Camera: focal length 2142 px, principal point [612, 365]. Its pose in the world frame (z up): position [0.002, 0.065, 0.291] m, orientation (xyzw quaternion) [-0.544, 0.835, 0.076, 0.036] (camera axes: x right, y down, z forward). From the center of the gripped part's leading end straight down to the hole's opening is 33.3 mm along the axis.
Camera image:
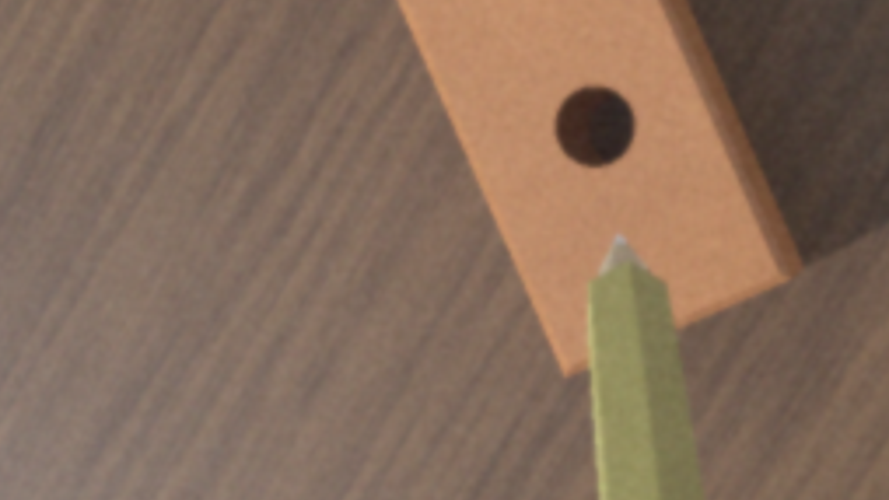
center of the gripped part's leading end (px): [619, 239]
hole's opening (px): [595, 126]
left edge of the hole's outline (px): [554, 126]
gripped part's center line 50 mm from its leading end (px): [643, 436]
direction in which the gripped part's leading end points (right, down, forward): [-0.04, -0.39, 0.92]
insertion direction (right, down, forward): [0.14, -0.09, 0.99]
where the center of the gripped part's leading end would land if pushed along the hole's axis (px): [657, 231]
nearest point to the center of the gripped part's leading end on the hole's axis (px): [548, 120]
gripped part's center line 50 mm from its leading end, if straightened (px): [537, 257]
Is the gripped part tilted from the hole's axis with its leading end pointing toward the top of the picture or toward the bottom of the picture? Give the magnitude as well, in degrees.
up, 18°
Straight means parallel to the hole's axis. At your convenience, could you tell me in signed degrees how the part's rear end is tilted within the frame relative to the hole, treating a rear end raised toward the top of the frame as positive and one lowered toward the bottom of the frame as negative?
-18°
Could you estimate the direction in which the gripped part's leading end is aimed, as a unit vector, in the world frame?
[0.35, 0.03, -0.93]
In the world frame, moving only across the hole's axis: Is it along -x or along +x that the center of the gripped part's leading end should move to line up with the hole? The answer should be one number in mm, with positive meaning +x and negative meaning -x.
15
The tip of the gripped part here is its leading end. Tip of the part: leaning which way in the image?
Left
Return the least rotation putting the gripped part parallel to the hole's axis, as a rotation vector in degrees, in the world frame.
[-2, 21, 0]
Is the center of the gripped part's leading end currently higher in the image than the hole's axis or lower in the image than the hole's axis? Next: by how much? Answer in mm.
lower, 13 mm
